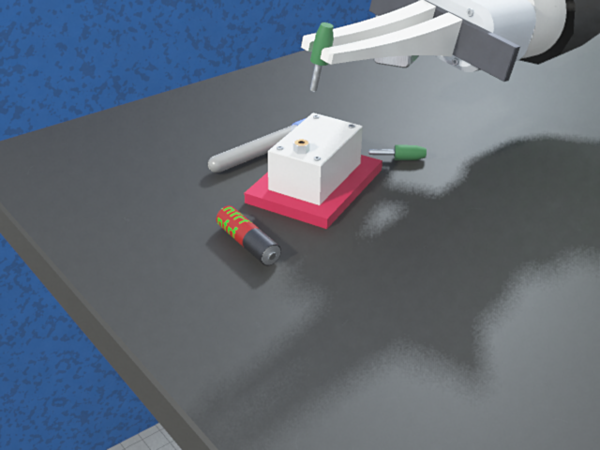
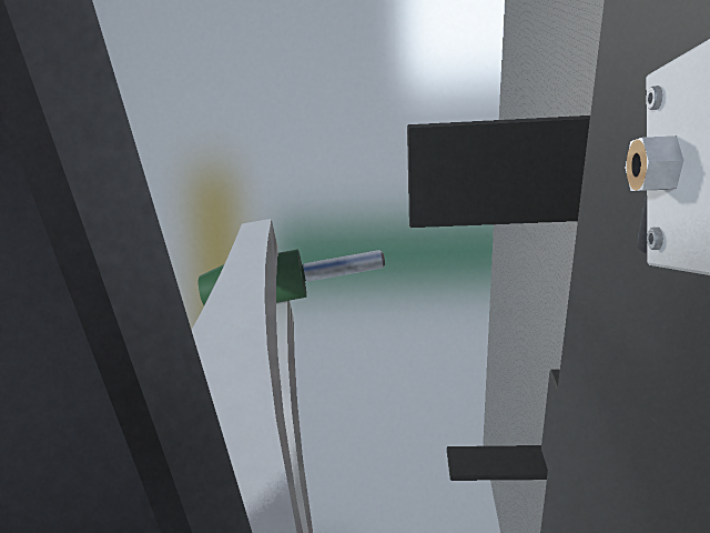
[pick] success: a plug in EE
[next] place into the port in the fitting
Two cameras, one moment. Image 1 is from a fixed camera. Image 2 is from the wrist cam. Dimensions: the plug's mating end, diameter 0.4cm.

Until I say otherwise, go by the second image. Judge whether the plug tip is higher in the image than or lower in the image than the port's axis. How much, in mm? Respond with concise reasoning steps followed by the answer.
Tip at [384, 258], port at [636, 165]
Gap along the axis ≈ 46.6 mm
Pushed straight in, it lands at [604, 250]
Its miss has a component of 83.7 px down in the image
Scale that way ≈ 5.12 px/mm
Offset = 83.7 / 5.12 = 16.3 mm
Answer: 16.3 mm lower
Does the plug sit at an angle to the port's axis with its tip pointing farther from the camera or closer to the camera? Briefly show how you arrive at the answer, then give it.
If it were straight, the plug would be seen about 91° from end-on
It's seen about 86° from end-on
Its back end leans 91 - 86 = 5° closer to the camera, so its tip points farther from the camera
Answer: Farther
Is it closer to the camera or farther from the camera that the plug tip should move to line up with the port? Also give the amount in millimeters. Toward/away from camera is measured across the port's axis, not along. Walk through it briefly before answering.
The second image: tip at [384, 258], port at [636, 165]
The first image: tip at [313, 90], port at [301, 142]
Let g be the gap along the axis, d the offset away from the second image's camera, and s the offset downward in the second image
s ≈ 16.4 mm
In the second image it looks 49.1 mm out along the axis: 0.93 g + 0.36 d - 0.03 s = 49.1
In the first image it looks 29.6 mm out along the axis: 0.87 g - 0.43 d - 0.23 s = 29.6
Solving: g = 46.8 mm, d = 17.0 mm
Answer: 17.0 mm closer
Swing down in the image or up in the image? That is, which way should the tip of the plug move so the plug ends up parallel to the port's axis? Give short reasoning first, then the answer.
Tip at [384, 258]
30 mm back along its center line: [247, 283]
If it were straight, that would be at [247, 263]
The difference has a component of 18.6 px down in the image
At about 4.58 px/mm, that's 18.6 / 4.58 = 4.1 mm
Its back end leans asin(4.1 / 30) = 8° that way, so its tip points up in the image
Answer: Down
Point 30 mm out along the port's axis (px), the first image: [302, 98]
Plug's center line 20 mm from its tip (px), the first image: [320, 58]
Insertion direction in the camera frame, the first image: [-0.01, 0.82, 0.57]
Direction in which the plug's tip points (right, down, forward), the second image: [0.98, -0.18, 0.02]
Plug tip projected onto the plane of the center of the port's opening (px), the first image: [311, 161]
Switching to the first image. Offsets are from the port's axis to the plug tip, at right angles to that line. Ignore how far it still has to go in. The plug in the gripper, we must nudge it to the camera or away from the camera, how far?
Away from the camera, 22.7 mm.
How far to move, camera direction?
22.7 mm away from the camera.
